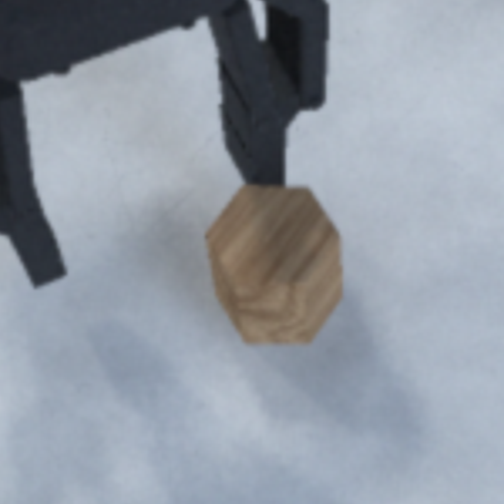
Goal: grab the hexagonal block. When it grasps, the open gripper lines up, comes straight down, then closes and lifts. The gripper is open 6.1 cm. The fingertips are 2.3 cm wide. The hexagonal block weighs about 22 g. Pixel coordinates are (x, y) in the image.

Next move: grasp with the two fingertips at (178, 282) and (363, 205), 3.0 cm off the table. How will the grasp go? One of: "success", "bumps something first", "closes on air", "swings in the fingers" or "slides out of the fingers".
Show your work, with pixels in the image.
Way in: clear.
The fingers overlap it by 0.6 cm from their tips.
Width at the pads: 3.5 cm
Once gripped, the pads press on it head-on.
Weight: about 22 g
Center of mass: (276, 266), 0.0 cm horizontally from the middle of where it's gripped
The pads can hold that.
Answer: success
